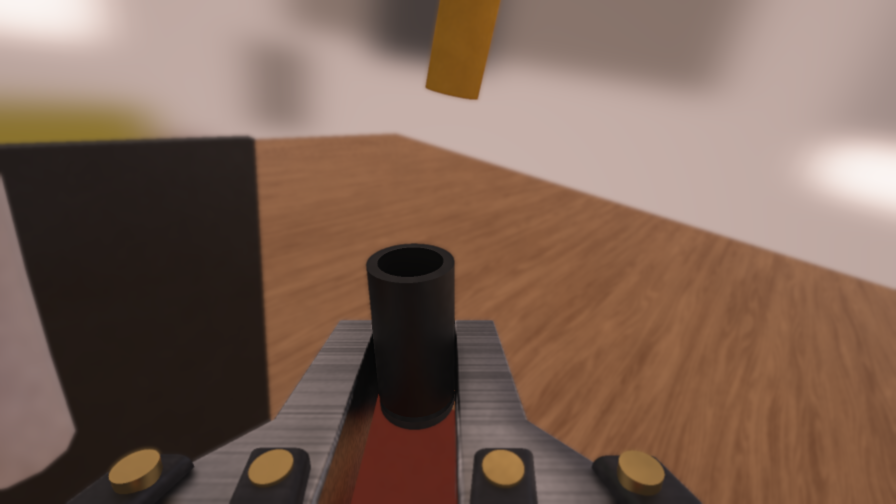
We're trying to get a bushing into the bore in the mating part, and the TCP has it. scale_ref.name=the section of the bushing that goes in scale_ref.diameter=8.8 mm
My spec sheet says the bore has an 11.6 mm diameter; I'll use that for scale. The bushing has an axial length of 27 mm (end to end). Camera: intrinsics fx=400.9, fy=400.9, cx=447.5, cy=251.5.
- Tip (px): (451, 93)
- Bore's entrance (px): (410, 261)
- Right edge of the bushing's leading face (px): (478, 99)
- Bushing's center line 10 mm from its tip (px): (465, 23)
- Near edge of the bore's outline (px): (409, 276)
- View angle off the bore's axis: 64 deg
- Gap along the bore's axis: 27 mm
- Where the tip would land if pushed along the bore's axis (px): (451, 245)
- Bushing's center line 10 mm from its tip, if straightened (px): (451, 22)
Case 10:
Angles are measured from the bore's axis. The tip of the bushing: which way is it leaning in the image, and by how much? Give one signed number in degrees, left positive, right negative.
12°
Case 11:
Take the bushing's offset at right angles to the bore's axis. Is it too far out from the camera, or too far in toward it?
Too far out from the camera, 6 mm.
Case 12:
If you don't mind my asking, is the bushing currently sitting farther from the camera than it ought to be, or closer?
farther
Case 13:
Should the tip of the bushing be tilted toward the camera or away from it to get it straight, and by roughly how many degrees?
Toward the camera, 3°
